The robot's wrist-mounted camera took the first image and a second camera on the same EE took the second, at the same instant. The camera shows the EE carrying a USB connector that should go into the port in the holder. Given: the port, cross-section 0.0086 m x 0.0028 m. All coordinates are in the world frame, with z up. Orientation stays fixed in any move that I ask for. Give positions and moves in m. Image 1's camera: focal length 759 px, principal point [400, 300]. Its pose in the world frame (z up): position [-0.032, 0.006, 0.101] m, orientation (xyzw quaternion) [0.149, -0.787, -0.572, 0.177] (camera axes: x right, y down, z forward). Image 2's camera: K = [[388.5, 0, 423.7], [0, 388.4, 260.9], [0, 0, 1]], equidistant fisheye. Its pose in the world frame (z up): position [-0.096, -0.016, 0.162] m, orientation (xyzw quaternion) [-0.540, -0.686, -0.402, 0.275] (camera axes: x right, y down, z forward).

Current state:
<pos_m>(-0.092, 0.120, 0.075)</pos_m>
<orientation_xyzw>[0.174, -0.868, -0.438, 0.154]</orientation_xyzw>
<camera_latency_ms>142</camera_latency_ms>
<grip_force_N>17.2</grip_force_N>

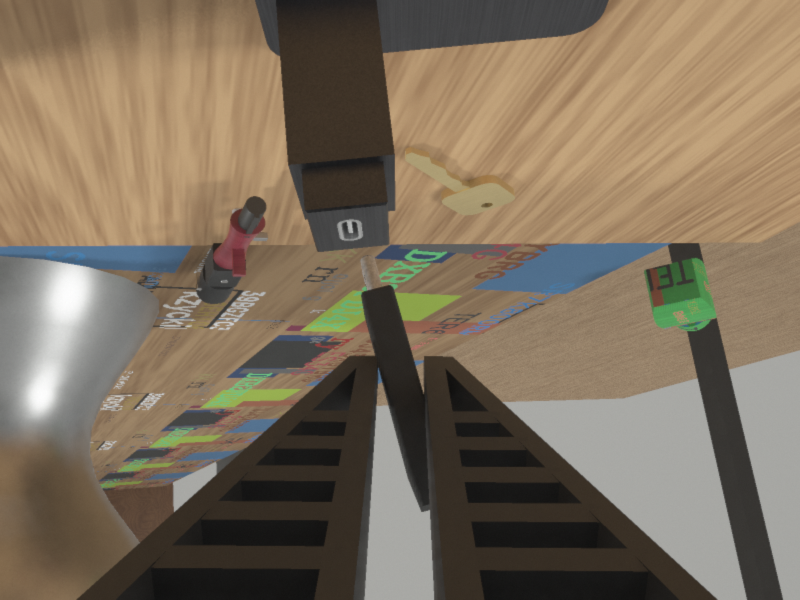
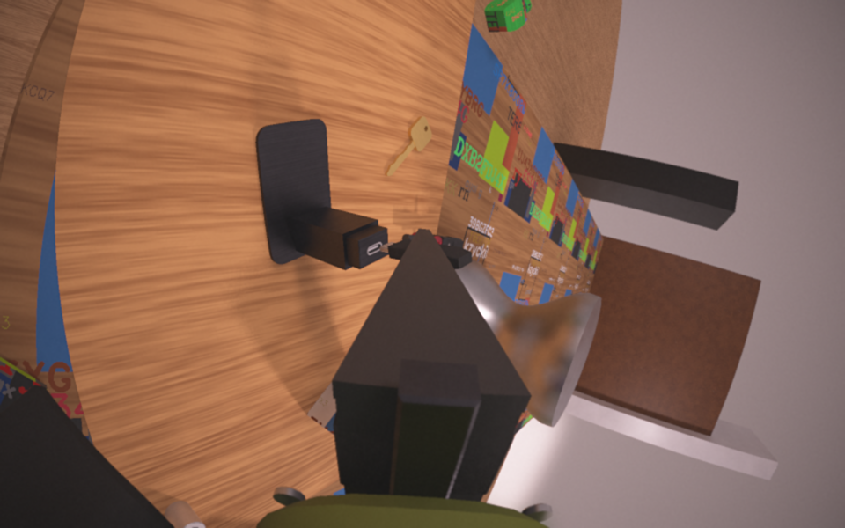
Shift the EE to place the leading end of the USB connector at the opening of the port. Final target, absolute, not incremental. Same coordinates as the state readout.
(-0.090, 0.121, 0.068)
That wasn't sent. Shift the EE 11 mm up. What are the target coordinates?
(-0.092, 0.120, 0.086)
